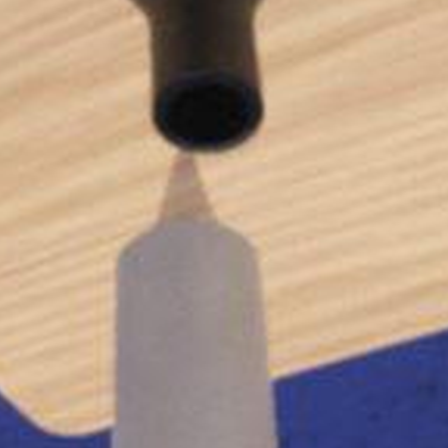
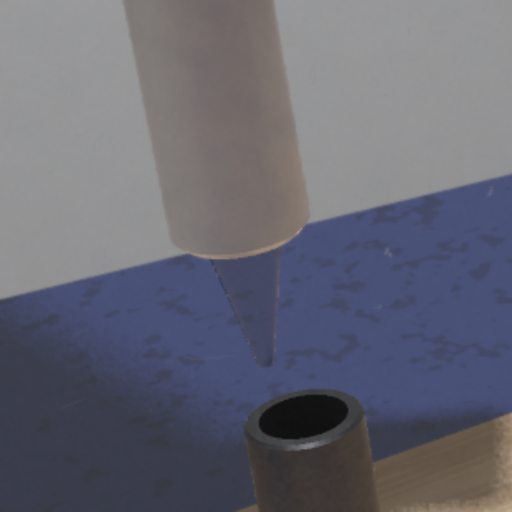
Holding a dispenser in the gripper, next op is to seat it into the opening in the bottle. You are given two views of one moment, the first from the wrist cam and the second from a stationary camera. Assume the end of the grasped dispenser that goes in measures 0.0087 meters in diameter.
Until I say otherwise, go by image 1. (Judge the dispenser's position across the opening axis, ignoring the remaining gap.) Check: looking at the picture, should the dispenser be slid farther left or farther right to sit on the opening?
Farther right
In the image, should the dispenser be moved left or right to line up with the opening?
Right
